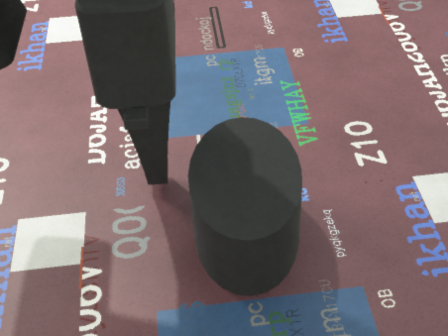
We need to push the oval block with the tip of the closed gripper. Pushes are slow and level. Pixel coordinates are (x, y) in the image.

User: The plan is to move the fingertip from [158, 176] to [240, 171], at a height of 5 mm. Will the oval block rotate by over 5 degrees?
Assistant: Yes.

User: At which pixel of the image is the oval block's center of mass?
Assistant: [245, 202]

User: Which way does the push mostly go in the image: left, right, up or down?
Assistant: right
